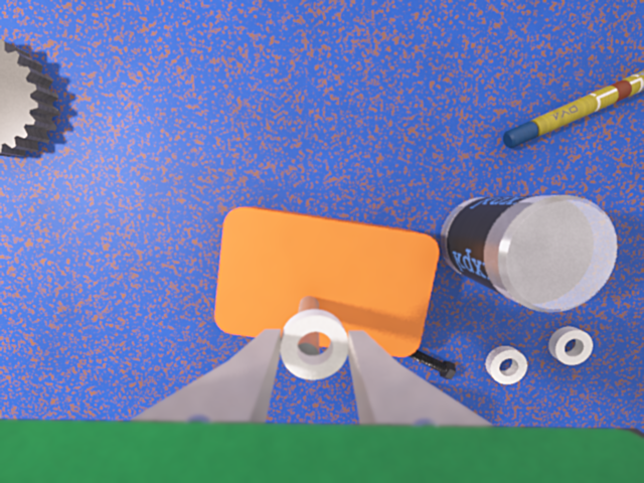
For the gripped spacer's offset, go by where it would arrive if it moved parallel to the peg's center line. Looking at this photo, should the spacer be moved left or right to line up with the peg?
It should be moved left.
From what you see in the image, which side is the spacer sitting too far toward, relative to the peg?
The right
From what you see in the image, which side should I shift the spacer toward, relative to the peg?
The left
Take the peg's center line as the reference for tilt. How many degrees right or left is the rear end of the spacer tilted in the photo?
5° right.
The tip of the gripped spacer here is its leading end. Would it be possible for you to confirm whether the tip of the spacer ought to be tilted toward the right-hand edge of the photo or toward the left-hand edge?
It ought to be tilted toward the right-hand edge.
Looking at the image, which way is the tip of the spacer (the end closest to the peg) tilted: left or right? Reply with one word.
left
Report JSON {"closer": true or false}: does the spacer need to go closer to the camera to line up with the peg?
{"closer": false}
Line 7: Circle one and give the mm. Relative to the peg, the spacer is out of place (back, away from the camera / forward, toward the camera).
Forward, toward the camera, 6.9 mm
